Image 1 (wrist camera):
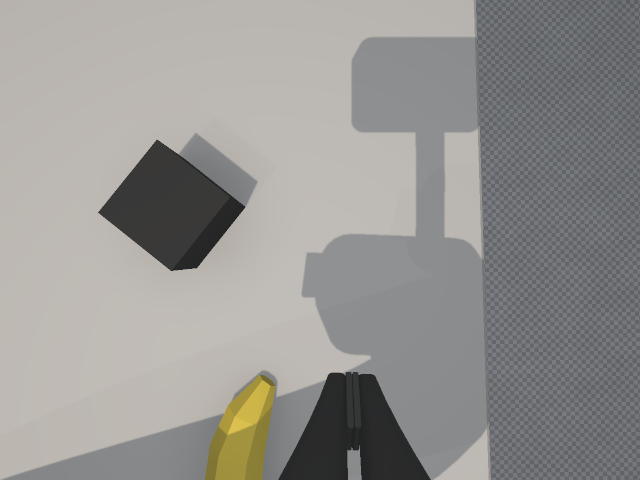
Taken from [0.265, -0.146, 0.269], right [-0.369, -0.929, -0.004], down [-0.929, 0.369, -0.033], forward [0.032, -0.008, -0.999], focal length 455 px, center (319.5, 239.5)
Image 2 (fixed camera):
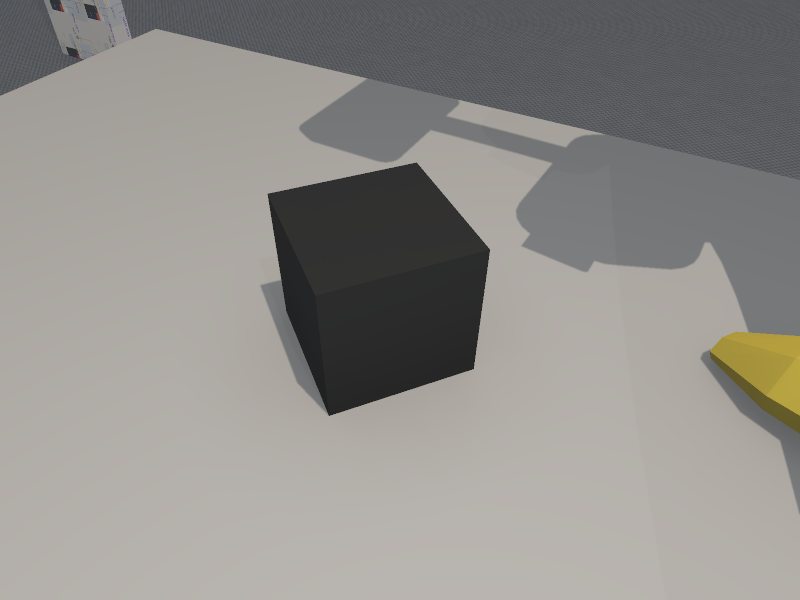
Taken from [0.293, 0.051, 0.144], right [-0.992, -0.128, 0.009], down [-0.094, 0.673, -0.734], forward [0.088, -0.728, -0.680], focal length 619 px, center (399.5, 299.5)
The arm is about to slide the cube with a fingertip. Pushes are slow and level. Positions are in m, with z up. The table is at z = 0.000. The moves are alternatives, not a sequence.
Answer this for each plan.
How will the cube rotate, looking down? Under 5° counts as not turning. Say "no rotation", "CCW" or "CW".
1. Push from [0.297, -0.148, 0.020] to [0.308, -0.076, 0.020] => CW
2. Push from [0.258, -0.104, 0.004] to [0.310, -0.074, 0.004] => CW
